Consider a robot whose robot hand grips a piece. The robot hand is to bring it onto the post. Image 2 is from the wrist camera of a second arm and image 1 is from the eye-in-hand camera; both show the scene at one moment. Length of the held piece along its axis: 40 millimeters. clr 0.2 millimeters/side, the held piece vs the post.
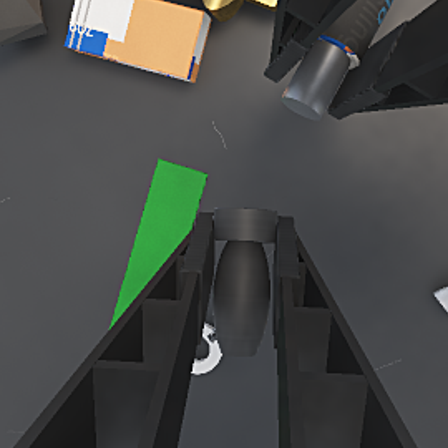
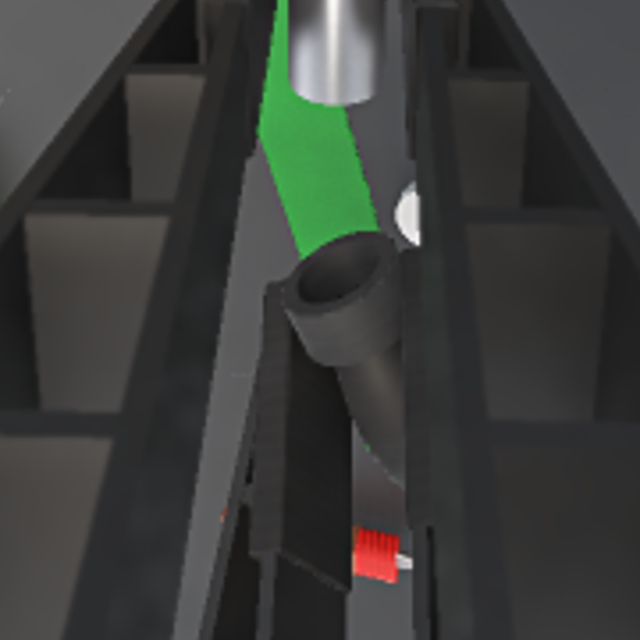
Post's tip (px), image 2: (336,79)
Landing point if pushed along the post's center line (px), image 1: (300,110)
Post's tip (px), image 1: (300,108)
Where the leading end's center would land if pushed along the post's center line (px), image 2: (340,70)

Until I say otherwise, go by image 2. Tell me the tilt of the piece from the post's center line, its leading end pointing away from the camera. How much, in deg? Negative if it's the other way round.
5

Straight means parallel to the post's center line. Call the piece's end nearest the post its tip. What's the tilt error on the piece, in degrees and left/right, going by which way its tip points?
25° left

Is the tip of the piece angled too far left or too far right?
Too far left
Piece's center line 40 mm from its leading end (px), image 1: (238,353)

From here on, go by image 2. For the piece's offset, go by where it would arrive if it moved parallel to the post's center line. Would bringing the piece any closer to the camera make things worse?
No

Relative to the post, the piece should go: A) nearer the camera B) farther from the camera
A
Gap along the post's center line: 33.2 mm
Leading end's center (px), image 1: (246,210)

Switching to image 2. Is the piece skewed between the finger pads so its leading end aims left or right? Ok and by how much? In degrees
0°
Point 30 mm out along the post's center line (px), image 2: (334,262)
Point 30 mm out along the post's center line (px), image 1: (251,199)
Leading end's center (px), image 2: (338,271)
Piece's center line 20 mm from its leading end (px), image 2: (393,379)

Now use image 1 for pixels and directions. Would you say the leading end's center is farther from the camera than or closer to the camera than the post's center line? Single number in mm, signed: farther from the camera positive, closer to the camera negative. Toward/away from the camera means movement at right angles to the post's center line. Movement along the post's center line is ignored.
2.2

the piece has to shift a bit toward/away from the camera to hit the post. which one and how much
toward, 2.2 mm
